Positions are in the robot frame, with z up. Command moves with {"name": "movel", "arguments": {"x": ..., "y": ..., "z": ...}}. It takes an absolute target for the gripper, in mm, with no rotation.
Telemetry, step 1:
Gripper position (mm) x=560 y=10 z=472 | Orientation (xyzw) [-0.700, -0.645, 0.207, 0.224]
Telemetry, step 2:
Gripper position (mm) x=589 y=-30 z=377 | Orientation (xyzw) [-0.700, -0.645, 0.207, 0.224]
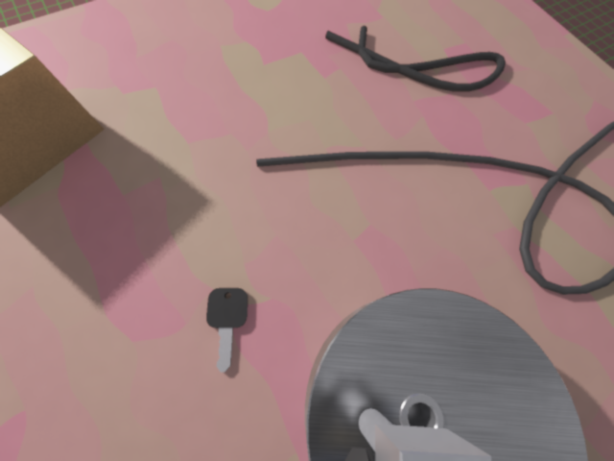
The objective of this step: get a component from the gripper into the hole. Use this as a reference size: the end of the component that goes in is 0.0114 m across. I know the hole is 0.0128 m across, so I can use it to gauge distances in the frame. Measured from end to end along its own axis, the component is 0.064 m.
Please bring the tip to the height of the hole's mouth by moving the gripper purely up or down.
{"name": "movel", "arguments": {"x": 589, "y": -30, "z": 375}}
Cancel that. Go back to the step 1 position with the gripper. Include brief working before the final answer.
Now at x=589 y=-30 z=377
Move by x=-29 y=40 z=95
x: 589 - 29 = 560
y: -30 + 40 = 10
z: 377 + 95 = 472
=> {"name": "movel", "arguments": {"x": 560, "y": 10, "z": 472}}
